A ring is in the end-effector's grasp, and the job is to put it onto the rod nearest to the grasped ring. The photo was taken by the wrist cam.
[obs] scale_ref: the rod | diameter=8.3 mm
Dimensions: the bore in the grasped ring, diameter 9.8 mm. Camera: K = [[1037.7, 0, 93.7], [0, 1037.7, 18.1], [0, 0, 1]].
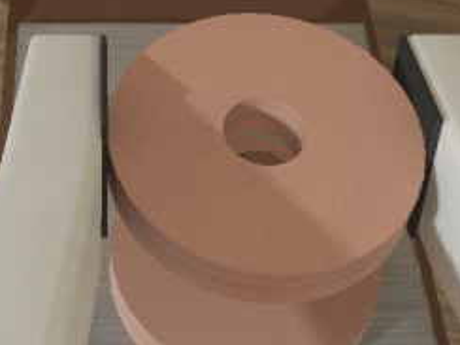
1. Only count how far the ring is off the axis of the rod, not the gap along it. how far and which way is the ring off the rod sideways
0.7 mm left
